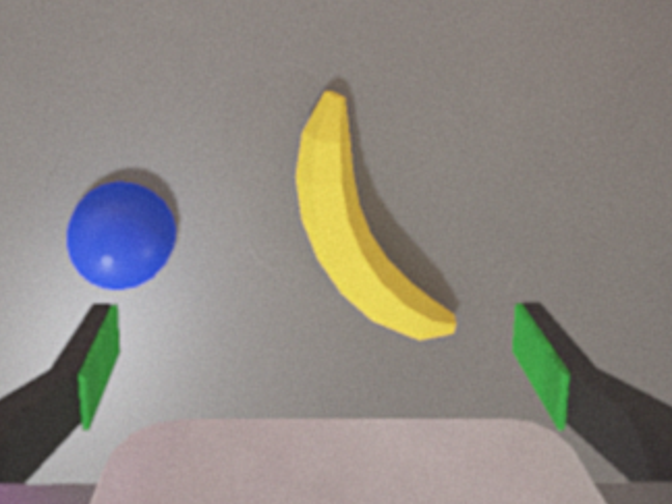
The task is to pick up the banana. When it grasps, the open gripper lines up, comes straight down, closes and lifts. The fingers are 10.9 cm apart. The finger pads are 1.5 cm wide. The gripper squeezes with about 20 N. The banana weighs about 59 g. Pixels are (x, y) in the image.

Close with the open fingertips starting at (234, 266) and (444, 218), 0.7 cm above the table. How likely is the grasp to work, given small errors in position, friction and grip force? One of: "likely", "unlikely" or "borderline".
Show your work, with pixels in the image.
Way in: clear.
The fingers overlap it by 1.8 cm from their tips.
Width at the pads: 3.2 cm
Once gripped, the pads press on it about 5° from head-on.
Weight: about 59 g
Center of mass: (356, 239), 0.7 cm horizontally from the middle of where it's gripped
The pads can hold that.
Answer: likely
